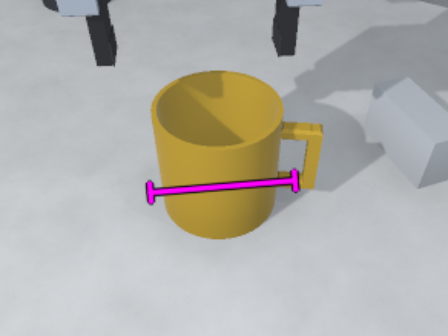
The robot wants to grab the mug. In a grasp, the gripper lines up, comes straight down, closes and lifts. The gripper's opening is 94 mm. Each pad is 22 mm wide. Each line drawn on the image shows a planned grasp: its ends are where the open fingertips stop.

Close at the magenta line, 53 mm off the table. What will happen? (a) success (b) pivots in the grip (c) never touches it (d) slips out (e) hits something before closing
d
